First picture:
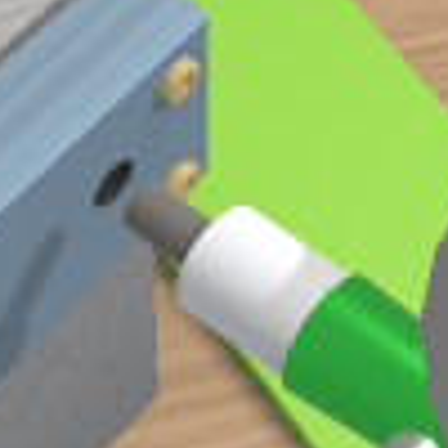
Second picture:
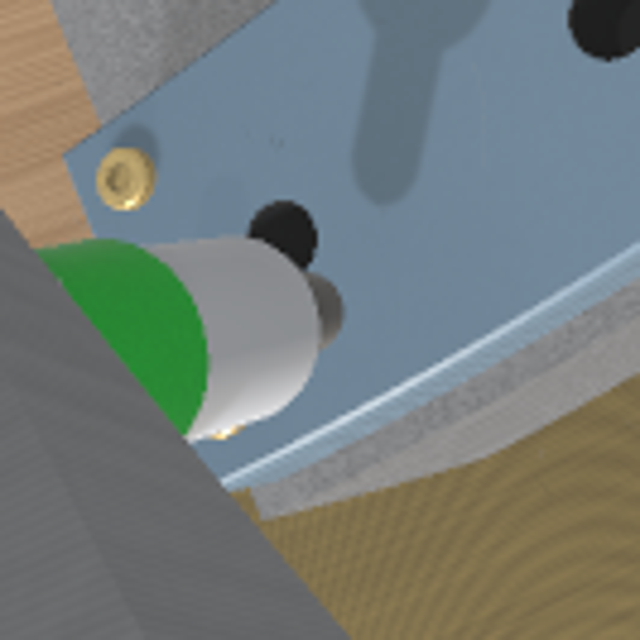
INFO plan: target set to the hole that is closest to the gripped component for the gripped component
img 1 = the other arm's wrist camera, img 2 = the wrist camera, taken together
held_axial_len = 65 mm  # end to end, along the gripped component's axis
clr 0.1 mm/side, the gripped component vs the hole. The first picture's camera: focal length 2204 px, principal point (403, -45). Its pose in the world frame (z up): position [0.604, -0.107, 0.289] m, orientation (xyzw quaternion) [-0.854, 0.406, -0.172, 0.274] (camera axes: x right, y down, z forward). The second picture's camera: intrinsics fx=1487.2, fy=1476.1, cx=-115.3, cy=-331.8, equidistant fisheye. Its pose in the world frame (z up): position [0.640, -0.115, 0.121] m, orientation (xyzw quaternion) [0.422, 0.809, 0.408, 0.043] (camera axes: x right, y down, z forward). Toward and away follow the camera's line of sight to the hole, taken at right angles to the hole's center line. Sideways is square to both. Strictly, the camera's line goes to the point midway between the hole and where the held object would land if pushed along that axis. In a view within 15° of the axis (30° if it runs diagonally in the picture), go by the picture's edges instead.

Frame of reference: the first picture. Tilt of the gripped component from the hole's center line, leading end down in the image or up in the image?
down
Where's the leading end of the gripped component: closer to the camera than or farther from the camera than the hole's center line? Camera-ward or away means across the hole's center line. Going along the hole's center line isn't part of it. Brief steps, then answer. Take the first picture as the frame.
The first picture: leading end at (141, 204), hole at (113, 184)
The second picture: leading end at (308, 312), hole at (281, 241)
Let g be the gap along the axis, d the offset away from the first picture's camera, and s the offset downward in the first picture
s ≈ 0.0 mm
In the first picture it looks 3.4 mm out along the axis: 0.93 g + 0.37 d = 3.4
In the second picture it looks 4.8 mm across the axis (down is positive): -0.59 d - 0.81 s = 4.8
Solving: g = 6.9 mm, d = -8.1 mm
=> closer
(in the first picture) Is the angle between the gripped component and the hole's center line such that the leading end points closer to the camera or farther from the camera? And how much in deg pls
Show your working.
If it were straight, the gripped component would be seen about 69° from end-on
It's seen about 64° from end-on
Its tail end leans 69 - 64 = 5° closer to the camera, so its leading end points farther from the camera
=> 5 deg farther
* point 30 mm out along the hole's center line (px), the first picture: (338, 351)
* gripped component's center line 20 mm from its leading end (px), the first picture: (294, 311)
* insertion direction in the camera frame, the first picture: [-0.79, -0.52, 0.33]
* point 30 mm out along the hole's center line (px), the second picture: (6, 229)
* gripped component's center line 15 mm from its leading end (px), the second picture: (189, 339)
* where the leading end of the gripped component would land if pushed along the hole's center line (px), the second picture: (358, 309)
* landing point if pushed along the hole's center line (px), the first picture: (89, 166)
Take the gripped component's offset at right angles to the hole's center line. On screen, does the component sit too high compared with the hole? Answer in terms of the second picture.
No
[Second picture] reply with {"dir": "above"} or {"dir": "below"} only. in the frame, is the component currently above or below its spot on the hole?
{"dir": "below"}
